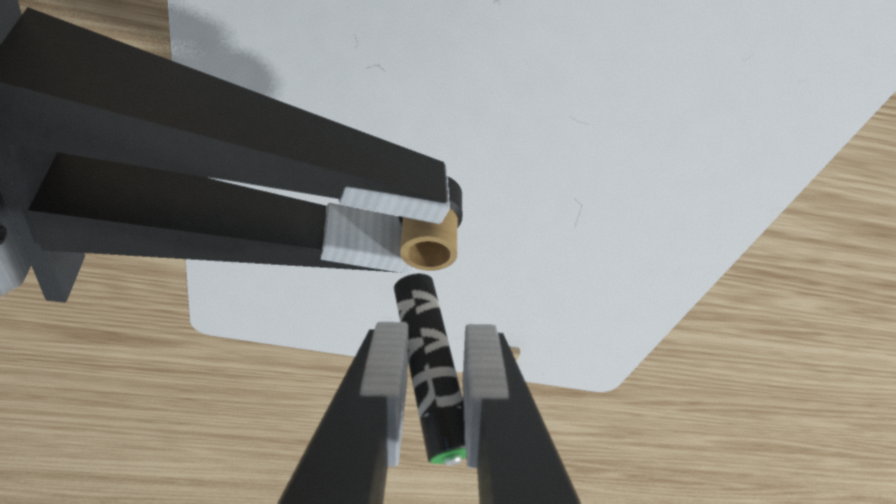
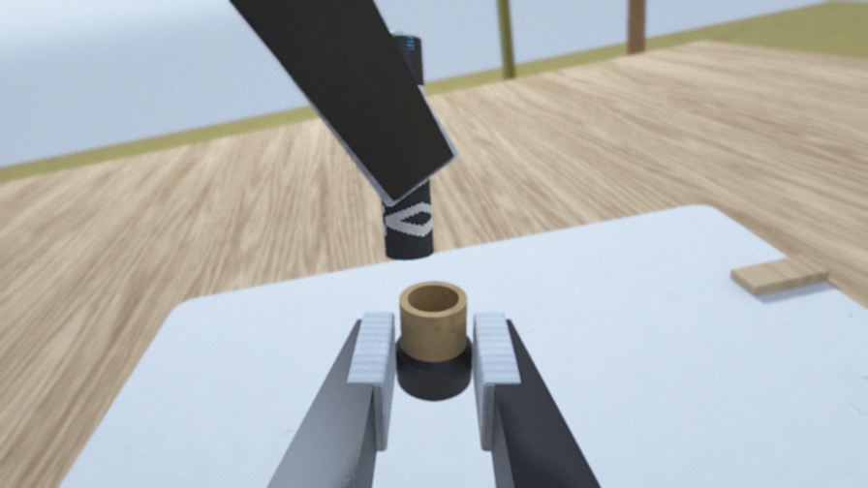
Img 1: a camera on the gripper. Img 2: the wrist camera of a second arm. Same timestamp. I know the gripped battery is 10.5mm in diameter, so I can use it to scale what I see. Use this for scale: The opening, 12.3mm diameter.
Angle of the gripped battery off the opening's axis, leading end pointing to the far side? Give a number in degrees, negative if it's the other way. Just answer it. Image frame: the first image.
-1.5
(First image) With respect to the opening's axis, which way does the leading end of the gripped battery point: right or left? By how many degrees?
13.8° left
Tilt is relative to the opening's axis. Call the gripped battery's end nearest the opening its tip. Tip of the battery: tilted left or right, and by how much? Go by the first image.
Left by 13.8°
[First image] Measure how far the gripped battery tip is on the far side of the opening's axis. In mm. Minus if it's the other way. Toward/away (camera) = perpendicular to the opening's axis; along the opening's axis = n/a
-6.3
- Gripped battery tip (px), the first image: [413, 283]
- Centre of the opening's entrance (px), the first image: [428, 254]
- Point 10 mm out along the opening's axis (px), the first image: [427, 283]
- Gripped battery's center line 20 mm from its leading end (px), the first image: [429, 354]
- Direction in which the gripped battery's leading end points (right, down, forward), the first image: [-0.22, -0.80, 0.55]
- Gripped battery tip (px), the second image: [409, 255]
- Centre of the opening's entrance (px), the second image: [433, 298]
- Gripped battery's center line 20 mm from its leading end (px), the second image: [403, 161]
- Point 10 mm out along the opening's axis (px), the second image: [432, 260]
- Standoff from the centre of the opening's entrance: 14.3 mm
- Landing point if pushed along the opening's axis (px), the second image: [411, 311]
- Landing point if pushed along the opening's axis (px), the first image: [415, 240]
